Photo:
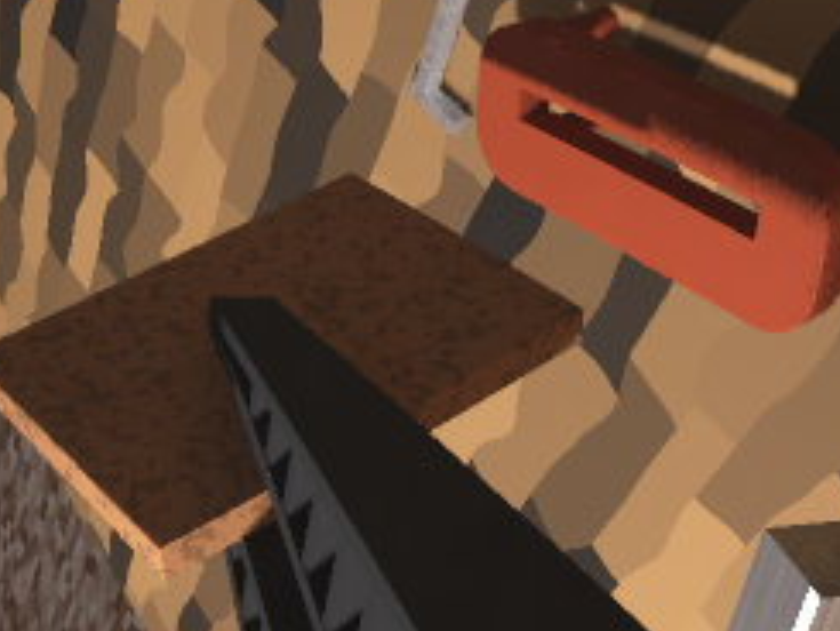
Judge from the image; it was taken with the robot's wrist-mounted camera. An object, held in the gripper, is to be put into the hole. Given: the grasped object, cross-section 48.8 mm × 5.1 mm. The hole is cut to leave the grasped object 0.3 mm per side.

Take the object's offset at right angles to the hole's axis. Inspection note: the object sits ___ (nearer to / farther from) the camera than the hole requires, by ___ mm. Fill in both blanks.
Farther from, 5.8 mm
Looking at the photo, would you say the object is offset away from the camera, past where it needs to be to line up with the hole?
Yes
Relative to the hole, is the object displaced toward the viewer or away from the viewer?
Away from the viewer
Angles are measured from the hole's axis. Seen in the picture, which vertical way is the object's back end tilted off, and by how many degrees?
Down, 6°
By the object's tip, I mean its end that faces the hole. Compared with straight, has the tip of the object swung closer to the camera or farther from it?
closer
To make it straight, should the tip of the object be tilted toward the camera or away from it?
The tip should be tilted 4° away from the camera.
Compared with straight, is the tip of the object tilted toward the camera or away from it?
The tip is tilted 4° toward the camera.
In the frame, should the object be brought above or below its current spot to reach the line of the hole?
Above
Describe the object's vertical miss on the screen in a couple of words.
Too far down
